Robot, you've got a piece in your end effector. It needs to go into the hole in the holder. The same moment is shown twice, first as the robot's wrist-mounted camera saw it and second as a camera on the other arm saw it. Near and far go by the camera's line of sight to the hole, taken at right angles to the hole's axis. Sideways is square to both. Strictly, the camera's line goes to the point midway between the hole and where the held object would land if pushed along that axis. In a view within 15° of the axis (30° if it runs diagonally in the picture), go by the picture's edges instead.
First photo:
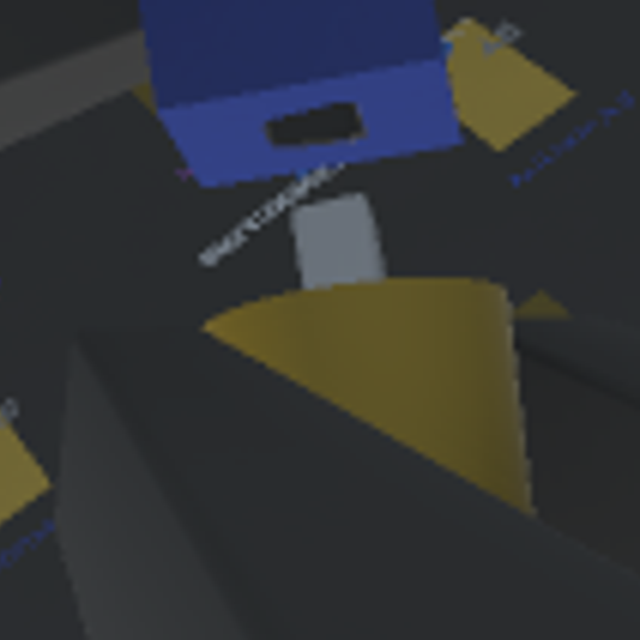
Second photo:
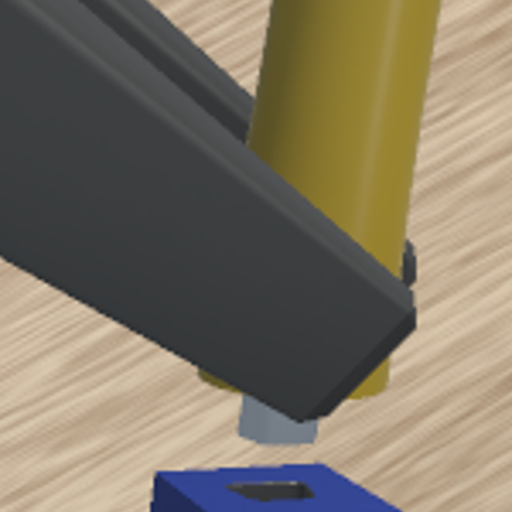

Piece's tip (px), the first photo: (332, 213)
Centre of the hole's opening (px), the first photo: (313, 127)
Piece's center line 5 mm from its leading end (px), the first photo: (350, 316)
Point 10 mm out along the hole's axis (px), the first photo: (350, 330)
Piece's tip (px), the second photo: (279, 439)
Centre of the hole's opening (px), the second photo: (273, 491)
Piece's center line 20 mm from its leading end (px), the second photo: (324, 179)
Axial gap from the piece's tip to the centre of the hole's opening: 4 mm
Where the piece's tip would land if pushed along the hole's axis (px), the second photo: (271, 490)
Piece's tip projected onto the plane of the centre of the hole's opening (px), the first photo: (316, 126)
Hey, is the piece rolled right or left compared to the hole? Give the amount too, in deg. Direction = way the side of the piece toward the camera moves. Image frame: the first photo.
0 deg
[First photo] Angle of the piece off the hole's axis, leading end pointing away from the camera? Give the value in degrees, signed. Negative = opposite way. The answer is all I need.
0
